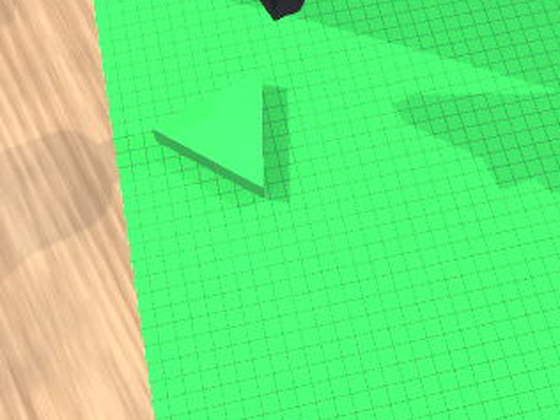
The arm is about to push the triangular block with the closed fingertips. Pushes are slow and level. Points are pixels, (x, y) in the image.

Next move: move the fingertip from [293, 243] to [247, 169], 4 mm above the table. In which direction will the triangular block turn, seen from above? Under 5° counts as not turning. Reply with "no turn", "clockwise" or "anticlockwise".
no turn
